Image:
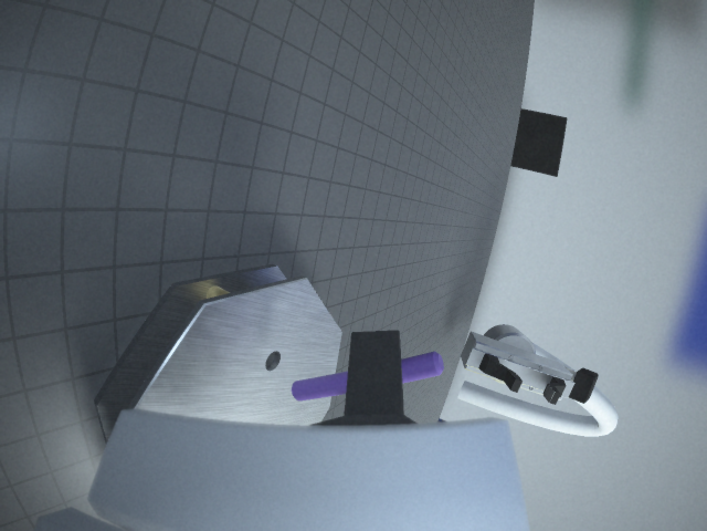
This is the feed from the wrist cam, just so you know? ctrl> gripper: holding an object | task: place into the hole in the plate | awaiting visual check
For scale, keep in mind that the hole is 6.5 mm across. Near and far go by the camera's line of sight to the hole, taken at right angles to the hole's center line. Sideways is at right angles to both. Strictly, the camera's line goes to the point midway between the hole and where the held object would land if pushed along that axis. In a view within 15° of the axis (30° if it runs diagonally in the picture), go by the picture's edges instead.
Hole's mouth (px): [273, 361]
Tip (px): [295, 391]
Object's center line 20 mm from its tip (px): [359, 380]
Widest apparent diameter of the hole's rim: 22 px
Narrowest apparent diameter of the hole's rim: 13 px
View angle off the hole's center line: 56 degrees
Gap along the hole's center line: 11 mm
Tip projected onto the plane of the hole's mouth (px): [266, 373]
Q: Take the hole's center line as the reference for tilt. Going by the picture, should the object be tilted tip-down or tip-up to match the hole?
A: tip-up
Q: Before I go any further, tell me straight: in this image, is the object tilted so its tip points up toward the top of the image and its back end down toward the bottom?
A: No
